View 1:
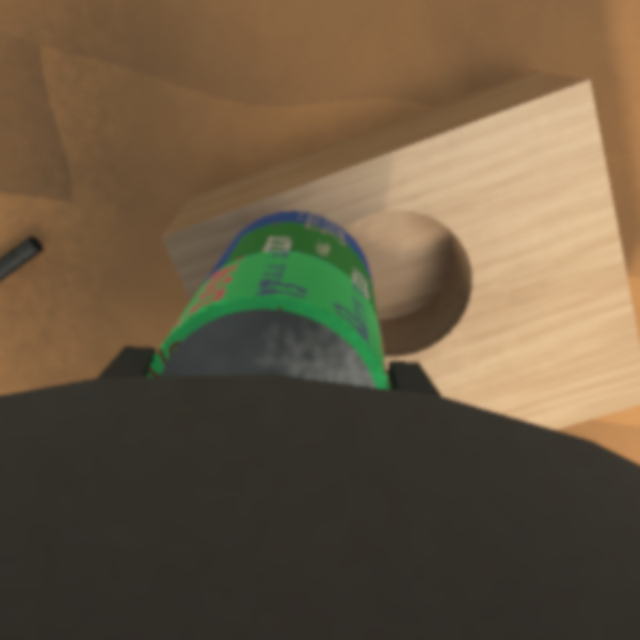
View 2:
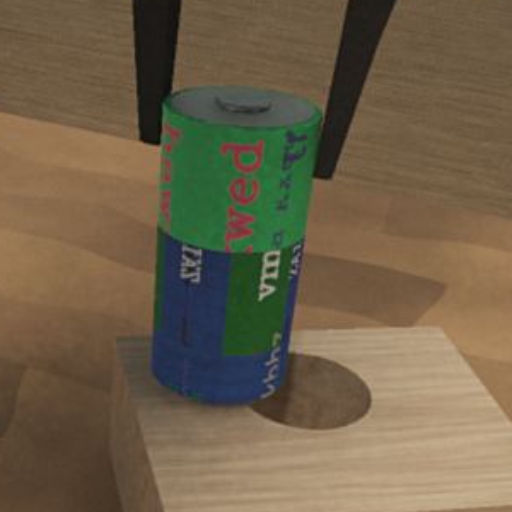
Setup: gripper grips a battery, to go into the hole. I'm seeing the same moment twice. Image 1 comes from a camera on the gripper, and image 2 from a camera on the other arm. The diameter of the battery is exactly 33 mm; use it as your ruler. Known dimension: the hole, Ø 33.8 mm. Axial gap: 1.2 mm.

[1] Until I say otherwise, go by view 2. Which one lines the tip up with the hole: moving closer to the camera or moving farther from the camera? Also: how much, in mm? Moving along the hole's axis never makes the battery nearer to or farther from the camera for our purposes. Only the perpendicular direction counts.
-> closer, 0.4 mm
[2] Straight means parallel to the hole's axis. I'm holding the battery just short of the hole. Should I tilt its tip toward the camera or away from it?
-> Away from the camera.
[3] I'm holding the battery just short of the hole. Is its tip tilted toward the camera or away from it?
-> Toward the camera.
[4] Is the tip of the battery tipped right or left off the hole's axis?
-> right
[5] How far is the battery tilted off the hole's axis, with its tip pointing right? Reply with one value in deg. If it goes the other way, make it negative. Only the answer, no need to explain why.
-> 2
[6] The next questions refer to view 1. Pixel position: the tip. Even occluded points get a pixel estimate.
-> (294, 286)
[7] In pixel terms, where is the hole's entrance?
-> (394, 287)
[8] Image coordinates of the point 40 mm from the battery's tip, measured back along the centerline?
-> (279, 356)
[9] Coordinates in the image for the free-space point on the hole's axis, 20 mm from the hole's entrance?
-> (405, 322)
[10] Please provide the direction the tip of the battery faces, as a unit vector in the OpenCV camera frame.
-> [0.04, -0.35, 0.94]
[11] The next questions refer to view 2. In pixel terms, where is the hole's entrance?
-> (303, 389)
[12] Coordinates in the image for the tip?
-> (217, 370)
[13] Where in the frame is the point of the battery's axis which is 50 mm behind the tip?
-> (237, 161)
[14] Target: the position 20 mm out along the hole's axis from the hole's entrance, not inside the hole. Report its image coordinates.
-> (318, 316)
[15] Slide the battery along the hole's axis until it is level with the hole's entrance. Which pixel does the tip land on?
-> (217, 375)
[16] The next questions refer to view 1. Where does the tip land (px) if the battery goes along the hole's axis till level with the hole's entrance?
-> (295, 285)
